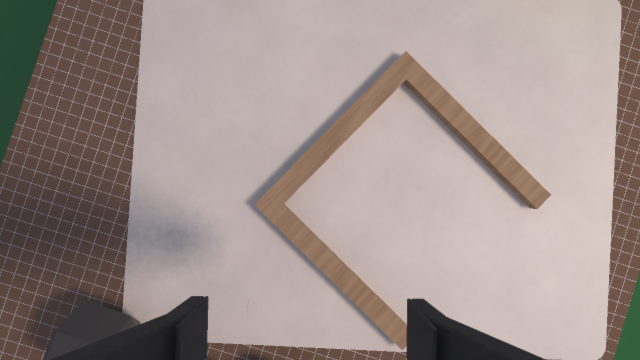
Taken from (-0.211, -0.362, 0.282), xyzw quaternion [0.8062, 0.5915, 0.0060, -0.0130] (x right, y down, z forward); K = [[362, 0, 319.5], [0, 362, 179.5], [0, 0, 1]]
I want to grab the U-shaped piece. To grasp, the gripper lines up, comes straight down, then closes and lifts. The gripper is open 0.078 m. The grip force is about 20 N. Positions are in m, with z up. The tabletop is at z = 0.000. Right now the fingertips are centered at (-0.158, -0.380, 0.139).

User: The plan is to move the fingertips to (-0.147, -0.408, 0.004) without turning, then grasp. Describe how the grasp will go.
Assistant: A finger hits the U-shaped piece on the way in.

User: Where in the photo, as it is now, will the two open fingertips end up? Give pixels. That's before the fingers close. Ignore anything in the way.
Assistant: (227, 282) and (330, 283)

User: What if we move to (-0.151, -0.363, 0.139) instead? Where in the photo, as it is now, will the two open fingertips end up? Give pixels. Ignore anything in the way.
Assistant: (255, 330) and (452, 332)

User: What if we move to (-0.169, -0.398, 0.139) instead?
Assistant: (156, 312) and (356, 315)

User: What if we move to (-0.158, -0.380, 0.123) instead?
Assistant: (218, 311) and (396, 314)

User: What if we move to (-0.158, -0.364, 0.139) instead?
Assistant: (248, 313) and (445, 315)

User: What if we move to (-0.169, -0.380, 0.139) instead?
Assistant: (199, 300) and (398, 302)

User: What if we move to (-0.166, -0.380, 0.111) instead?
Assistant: (219, 286) and (385, 288)
